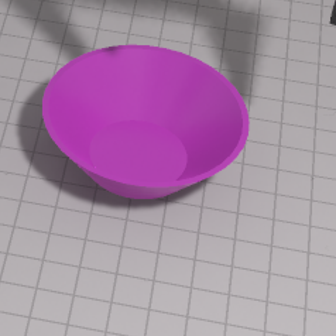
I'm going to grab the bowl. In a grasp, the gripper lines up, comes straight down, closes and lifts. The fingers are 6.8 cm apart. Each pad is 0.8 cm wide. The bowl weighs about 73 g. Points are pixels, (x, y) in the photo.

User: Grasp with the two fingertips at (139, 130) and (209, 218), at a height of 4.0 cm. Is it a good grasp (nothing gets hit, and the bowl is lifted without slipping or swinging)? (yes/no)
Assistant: no
